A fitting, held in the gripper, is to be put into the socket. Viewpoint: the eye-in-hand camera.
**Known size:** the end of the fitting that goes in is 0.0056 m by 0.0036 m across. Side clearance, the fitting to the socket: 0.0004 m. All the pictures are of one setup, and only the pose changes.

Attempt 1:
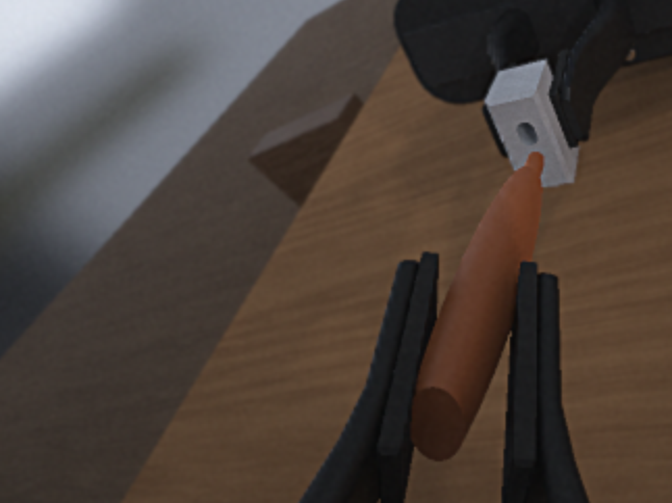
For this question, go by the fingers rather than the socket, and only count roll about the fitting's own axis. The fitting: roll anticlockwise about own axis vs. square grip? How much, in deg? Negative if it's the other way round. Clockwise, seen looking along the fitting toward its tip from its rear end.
-1
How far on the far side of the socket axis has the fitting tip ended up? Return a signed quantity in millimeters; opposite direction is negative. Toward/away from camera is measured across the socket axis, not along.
-1.9
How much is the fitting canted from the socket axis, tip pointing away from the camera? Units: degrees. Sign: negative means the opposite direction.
7
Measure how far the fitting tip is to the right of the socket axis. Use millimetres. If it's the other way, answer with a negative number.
3.6
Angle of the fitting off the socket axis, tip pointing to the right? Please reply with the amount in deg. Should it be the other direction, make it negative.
3
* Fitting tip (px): (535, 162)
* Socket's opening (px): (527, 134)
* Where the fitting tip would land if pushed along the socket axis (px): (543, 132)

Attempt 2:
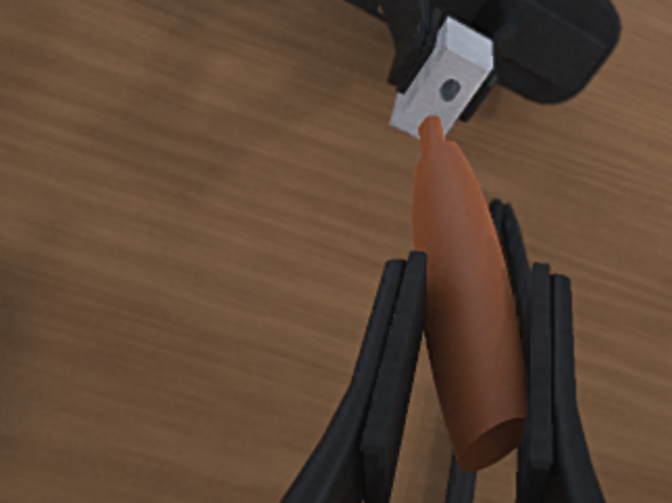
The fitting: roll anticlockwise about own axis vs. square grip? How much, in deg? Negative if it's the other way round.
-32
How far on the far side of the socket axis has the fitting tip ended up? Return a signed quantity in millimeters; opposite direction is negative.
-2.3
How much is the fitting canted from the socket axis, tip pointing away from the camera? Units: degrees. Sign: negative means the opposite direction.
-5
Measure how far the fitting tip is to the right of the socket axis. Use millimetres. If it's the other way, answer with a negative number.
-3.5
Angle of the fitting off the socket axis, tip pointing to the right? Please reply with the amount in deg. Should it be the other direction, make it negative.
-12
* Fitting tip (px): (429, 124)
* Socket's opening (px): (449, 90)
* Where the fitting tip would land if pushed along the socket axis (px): (435, 80)

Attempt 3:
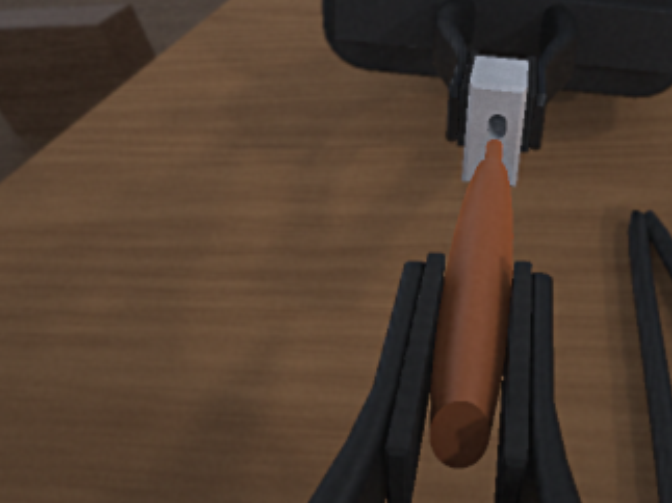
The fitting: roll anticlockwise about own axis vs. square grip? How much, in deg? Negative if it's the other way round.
0
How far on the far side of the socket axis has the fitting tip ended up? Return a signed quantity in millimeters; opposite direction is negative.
0.0
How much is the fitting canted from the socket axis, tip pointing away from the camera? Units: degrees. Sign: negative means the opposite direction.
0
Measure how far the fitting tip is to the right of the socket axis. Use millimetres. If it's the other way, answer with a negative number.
0.0
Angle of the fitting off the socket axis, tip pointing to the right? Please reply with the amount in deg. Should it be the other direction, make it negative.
0
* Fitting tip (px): (494, 150)
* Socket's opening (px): (497, 126)
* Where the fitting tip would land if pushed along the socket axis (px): (497, 126)
